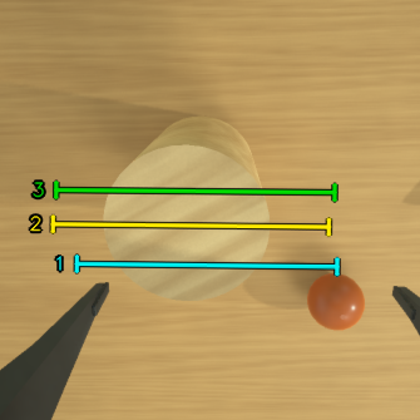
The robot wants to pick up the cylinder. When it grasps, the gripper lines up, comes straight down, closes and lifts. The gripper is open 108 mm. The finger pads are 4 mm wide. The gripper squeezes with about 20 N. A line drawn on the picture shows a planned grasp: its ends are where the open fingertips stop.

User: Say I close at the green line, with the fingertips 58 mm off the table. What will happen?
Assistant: It's held firmly, and lifts cleanly.
